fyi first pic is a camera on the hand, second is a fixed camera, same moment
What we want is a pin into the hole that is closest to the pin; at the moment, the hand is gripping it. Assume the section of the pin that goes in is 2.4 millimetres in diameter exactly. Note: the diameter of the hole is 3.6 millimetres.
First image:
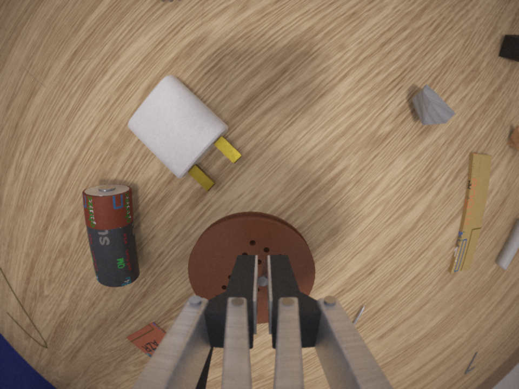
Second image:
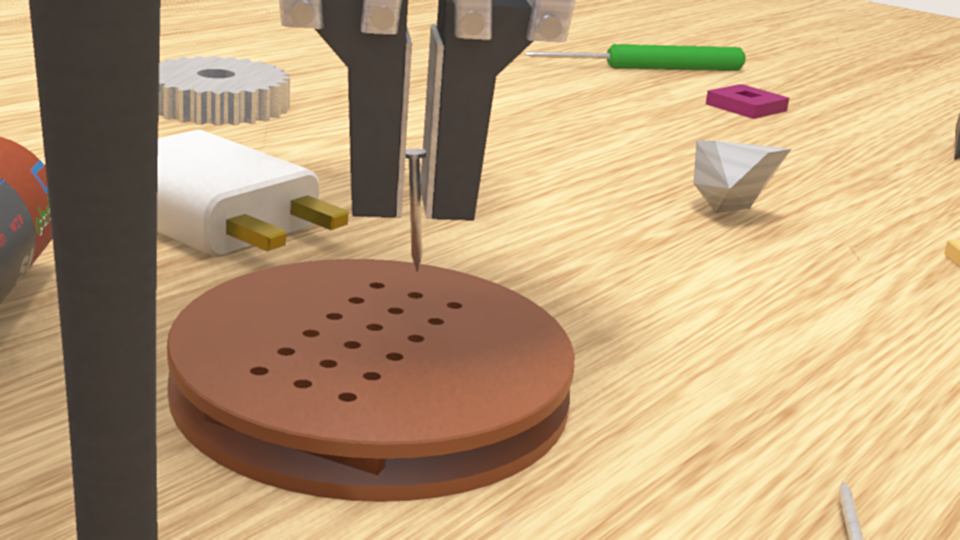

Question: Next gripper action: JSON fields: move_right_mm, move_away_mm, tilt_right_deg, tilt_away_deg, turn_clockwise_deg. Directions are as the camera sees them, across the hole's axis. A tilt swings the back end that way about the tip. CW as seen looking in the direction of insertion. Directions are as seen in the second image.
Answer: {"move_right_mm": -0.1, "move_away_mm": 2.4, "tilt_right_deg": 5, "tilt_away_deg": -4, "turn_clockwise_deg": 0}

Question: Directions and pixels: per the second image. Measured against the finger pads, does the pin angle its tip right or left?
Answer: right
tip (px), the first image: (266, 258)
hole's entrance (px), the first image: (266, 250)
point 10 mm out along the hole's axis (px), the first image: (266, 258)
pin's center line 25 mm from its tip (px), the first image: (263, 279)
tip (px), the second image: (417, 271)
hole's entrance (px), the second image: (415, 295)
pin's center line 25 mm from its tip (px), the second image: (414, 158)
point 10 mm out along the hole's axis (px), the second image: (418, 253)
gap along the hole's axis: 6.8 mm
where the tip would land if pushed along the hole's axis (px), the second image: (415, 299)
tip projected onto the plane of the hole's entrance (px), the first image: (266, 253)

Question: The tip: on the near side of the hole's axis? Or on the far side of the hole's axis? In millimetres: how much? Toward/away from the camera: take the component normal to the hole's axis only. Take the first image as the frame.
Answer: far side, 2.4 mm
